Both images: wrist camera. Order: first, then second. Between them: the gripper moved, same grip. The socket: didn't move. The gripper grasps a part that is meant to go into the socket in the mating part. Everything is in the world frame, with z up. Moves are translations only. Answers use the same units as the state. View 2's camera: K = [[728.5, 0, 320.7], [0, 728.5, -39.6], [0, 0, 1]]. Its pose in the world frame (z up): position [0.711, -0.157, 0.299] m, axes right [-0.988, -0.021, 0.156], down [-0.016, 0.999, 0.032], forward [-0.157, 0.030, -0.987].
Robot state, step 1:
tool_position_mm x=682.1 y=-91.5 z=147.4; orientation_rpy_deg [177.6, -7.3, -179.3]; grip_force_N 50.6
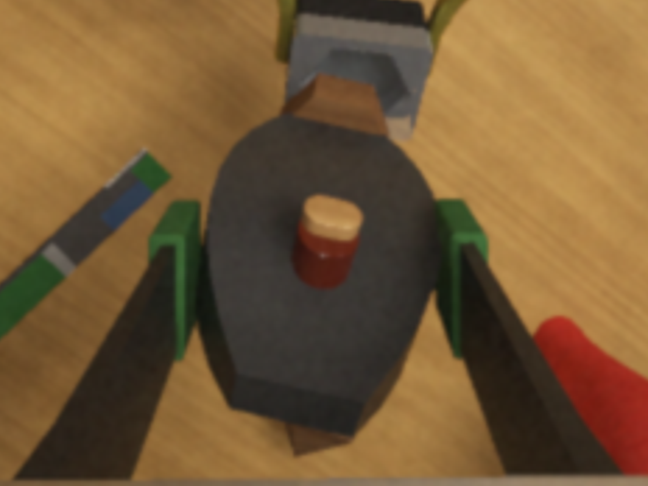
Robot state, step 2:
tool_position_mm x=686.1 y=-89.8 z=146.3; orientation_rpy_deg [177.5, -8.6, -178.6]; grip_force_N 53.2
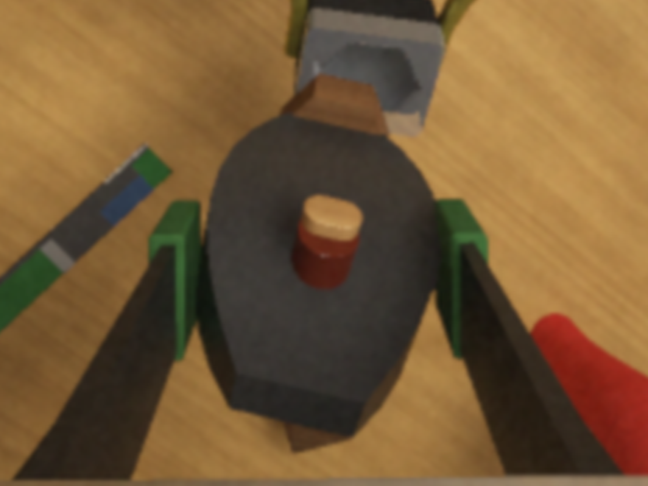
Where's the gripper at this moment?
x=686.1 y=-89.8 z=146.3
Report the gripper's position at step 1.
x=682.1 y=-91.5 z=147.4
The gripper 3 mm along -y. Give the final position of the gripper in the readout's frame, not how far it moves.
x=686.1 y=-92.8 z=146.3
